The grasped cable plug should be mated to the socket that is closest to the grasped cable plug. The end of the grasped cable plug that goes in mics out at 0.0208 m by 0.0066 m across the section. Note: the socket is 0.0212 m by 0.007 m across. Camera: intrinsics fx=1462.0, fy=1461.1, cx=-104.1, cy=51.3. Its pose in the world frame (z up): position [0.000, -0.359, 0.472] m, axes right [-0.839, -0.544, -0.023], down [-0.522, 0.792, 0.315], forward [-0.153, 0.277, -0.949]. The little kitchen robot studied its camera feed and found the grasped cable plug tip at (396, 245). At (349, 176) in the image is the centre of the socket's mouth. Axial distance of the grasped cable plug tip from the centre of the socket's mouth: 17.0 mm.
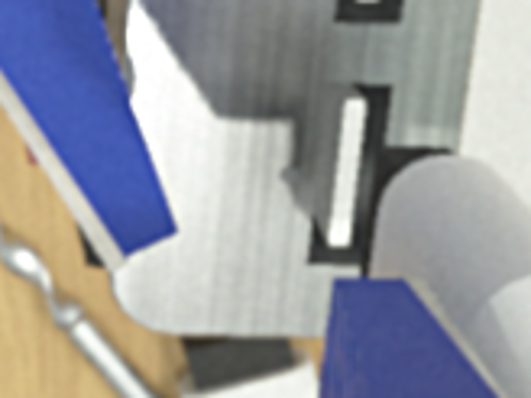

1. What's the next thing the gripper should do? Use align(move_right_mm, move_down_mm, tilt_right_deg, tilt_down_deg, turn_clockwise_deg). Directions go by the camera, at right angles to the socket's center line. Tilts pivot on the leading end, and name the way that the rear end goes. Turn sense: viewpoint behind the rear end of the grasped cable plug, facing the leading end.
align(0.0, 0.1, 0, 0, -1)

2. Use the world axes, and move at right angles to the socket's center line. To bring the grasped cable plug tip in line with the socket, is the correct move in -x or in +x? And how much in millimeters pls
-x, 0.1 mm

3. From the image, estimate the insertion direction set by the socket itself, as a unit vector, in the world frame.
[0.00, 0.00, -1.00]

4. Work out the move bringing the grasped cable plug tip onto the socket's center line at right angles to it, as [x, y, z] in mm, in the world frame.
[-0.1, 0.1, 0.0]

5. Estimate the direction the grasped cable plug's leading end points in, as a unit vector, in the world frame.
[0.00, 0.00, -1.00]
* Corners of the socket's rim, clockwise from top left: (326, 82), (394, 83), (370, 266), (305, 265)
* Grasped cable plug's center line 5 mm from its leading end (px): (413, 269)
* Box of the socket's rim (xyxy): [305, 82, 394, 266]
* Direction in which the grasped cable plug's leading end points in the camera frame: [0.02, -0.32, 0.95]
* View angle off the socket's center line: 27.8°
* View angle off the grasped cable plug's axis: 30.8°
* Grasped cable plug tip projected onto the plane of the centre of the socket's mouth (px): (348, 175)
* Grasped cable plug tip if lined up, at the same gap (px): (397, 246)
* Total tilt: 0.0°
